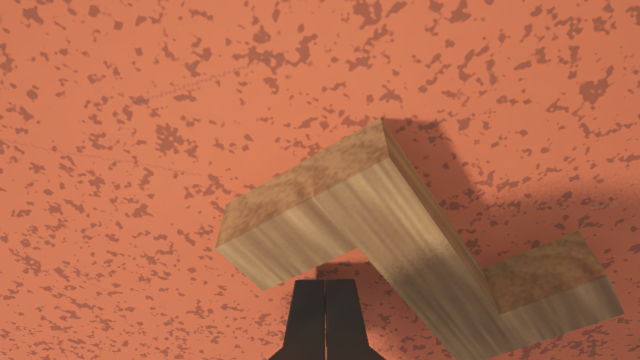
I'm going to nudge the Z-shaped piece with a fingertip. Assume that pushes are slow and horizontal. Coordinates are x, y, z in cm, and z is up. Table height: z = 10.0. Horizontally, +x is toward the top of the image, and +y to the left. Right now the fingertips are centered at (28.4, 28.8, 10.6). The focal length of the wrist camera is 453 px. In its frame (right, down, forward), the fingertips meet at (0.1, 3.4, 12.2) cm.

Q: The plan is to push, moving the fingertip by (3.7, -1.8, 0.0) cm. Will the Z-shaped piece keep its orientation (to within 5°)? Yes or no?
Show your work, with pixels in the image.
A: The push goes from (325, 307) to (407, 202).
In the image, it goes mostly up.
The center of mass is at (427, 259).
The push's line passes left of the center of mass.
Pushing up, left of the center of mass, turns it clockwise.
Answer: No
